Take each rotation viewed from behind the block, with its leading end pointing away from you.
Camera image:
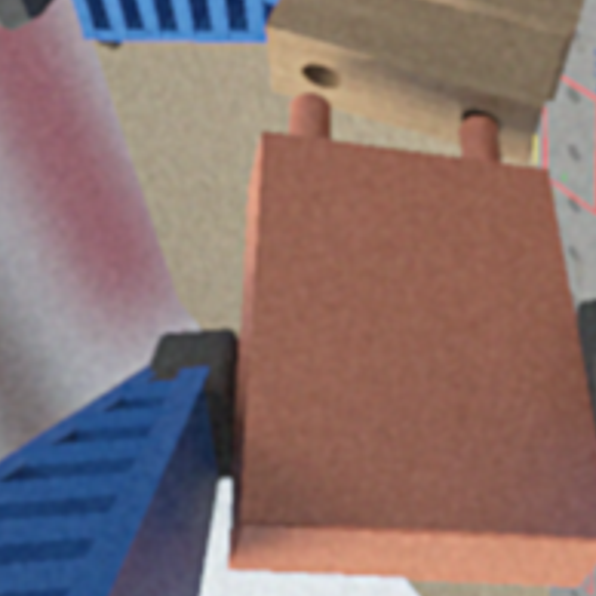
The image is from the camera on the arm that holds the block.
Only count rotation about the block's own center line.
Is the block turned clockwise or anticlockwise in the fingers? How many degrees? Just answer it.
clockwise, 17 deg
